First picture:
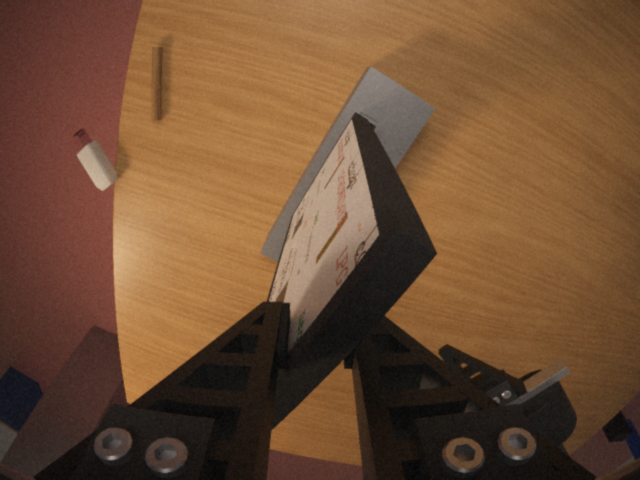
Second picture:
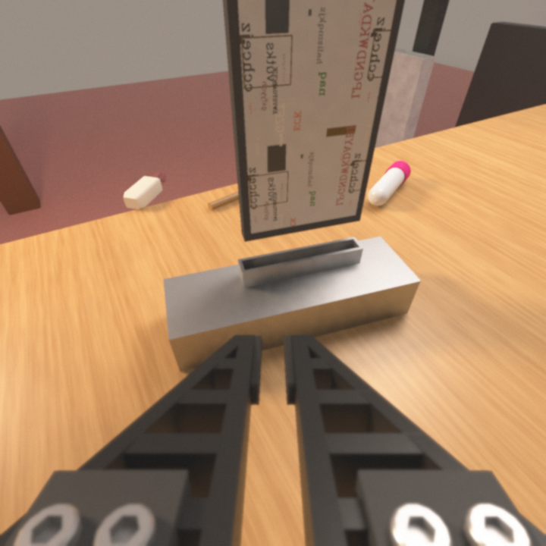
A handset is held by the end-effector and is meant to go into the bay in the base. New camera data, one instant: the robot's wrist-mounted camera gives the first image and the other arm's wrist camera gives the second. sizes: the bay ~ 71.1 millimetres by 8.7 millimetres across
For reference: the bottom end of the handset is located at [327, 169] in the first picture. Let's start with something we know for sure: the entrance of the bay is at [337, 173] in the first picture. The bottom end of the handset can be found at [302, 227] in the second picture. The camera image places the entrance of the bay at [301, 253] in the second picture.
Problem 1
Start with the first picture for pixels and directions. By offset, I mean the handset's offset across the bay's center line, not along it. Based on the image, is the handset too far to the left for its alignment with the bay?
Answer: Yes
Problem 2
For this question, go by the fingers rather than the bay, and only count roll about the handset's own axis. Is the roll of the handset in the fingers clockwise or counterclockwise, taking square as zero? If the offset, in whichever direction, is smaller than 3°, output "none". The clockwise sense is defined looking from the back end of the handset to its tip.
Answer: Clockwise
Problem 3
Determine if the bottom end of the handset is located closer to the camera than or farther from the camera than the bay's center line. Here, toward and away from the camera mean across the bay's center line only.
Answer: Closer
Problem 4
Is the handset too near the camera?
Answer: Yes
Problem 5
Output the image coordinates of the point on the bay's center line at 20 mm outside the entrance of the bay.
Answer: [337, 184]
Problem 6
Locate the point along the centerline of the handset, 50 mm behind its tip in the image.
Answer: [324, 203]
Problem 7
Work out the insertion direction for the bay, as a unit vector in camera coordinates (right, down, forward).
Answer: [0.06, -0.46, 0.88]
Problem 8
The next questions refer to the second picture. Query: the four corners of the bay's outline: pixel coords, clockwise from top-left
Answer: [241, 260], [353, 238], [359, 247], [244, 270]
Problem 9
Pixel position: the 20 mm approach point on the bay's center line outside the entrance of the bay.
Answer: [303, 225]
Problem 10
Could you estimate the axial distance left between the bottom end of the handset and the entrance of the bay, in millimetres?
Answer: 13.1 mm
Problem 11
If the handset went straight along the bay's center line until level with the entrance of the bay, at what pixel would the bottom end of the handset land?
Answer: [301, 245]
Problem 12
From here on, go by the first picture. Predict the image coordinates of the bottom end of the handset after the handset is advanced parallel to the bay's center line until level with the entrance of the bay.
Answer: [328, 163]
